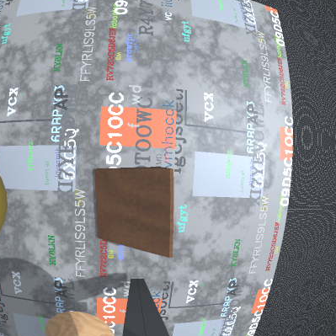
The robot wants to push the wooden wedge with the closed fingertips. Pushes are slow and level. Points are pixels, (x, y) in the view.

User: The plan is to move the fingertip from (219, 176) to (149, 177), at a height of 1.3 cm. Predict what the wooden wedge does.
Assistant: It slides, and turns counterclockwise by about 25° (seen from above).

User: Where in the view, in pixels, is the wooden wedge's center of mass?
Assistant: (139, 206)

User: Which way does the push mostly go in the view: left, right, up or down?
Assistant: left
